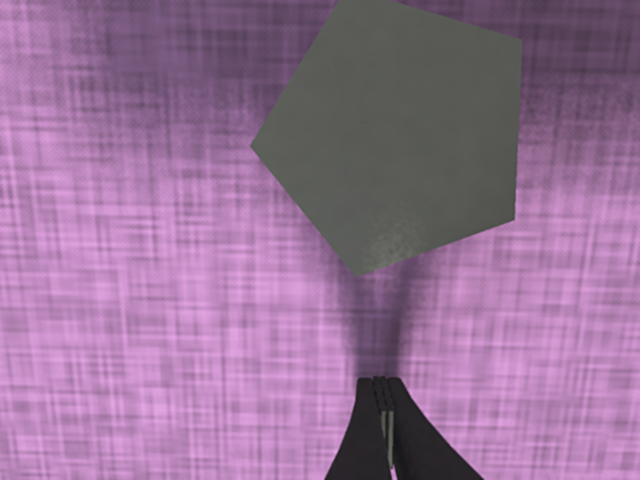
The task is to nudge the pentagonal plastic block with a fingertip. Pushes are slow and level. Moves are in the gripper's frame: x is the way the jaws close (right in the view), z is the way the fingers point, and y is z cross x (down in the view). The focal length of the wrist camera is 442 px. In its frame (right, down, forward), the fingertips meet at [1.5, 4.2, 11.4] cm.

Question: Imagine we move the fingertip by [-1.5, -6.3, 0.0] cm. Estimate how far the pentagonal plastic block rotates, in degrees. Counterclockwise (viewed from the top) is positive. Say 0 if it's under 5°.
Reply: -37

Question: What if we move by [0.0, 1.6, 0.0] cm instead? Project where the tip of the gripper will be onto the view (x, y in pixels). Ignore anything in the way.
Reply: [377, 456]
